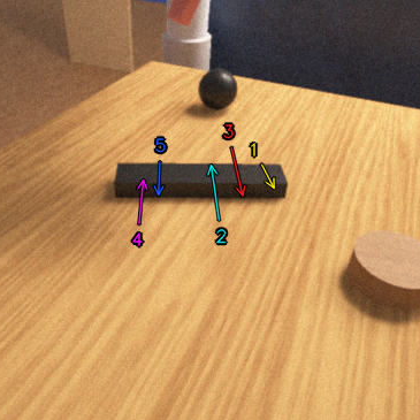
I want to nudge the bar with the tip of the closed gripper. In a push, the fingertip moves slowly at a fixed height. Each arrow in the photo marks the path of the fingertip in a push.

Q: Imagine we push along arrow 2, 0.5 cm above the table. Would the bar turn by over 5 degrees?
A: Yes.
